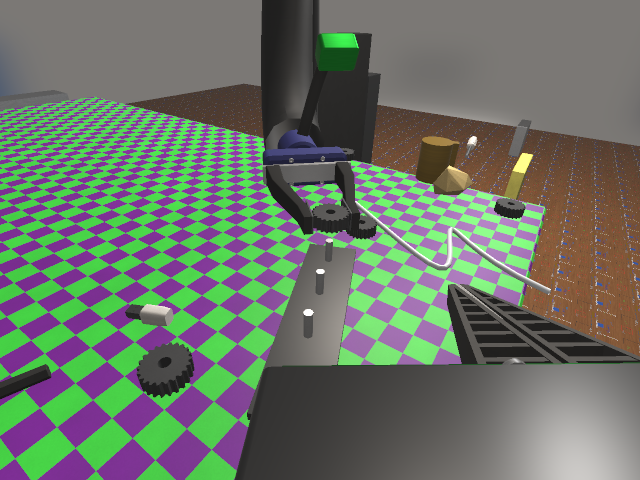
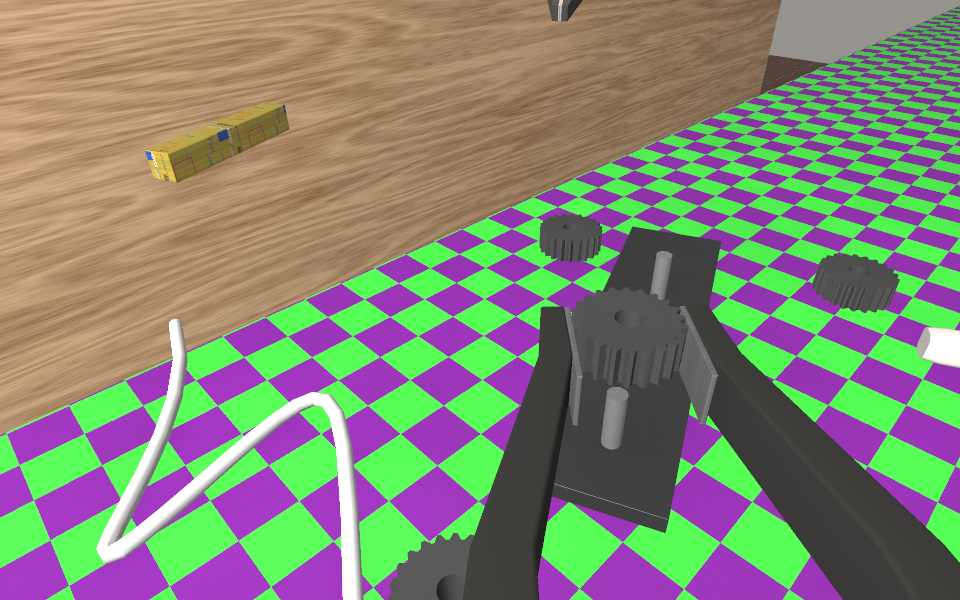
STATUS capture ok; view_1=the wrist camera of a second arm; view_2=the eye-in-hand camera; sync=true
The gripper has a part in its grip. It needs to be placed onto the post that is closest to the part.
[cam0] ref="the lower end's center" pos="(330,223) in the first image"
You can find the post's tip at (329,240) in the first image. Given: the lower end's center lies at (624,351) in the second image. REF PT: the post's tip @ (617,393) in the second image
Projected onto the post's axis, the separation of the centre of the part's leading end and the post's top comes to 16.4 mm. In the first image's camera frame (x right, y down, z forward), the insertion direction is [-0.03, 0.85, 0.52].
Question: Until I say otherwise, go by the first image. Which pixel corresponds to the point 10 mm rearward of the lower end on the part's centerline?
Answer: (330,213)

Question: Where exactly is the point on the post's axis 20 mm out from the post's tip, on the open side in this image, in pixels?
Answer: (330,220)

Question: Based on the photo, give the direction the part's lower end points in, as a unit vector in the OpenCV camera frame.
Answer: [-0.03, 0.85, 0.52]

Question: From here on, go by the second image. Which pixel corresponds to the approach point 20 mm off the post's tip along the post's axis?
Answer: (625,340)

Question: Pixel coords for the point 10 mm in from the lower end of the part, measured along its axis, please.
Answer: (628,322)

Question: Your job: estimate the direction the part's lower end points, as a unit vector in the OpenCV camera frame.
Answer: [0.02, 0.83, 0.55]

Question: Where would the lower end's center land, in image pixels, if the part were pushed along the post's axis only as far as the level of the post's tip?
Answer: (618,394)

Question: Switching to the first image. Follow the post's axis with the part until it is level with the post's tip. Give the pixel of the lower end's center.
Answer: (329,240)
